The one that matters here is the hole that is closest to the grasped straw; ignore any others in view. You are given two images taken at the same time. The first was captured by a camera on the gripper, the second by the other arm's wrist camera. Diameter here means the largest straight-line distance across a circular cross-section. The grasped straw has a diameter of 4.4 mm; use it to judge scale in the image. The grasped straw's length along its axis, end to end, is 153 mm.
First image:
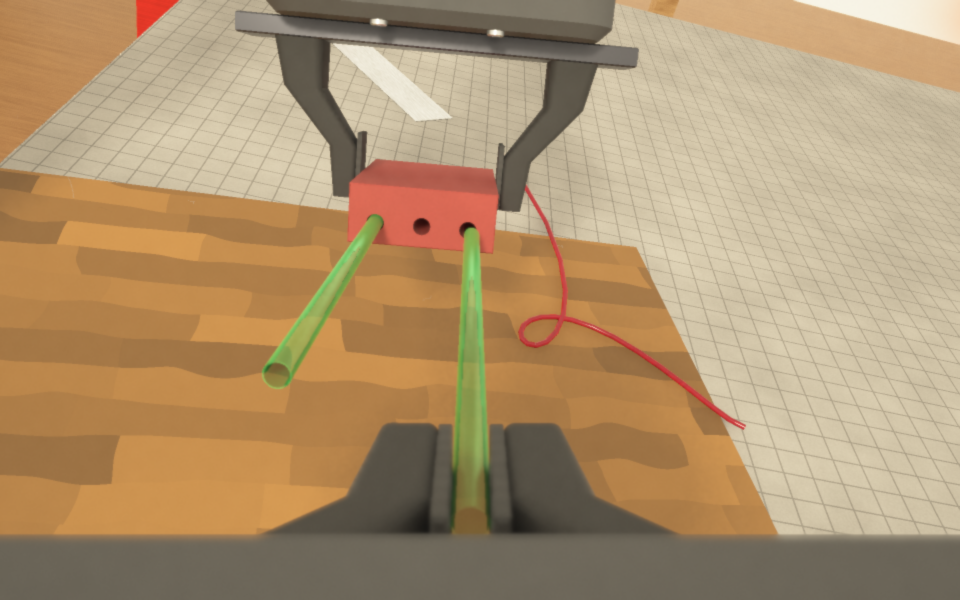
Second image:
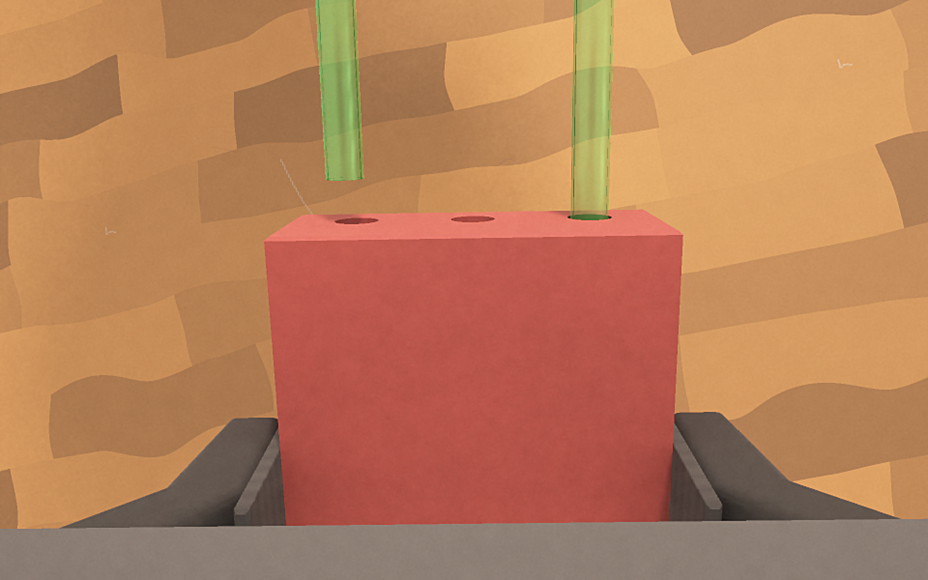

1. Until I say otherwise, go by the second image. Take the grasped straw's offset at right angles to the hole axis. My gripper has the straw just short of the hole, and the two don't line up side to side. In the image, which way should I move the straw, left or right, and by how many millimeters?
Right, 1.1 mm

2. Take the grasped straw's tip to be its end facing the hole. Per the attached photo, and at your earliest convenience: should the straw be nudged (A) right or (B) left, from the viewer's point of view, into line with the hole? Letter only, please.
A
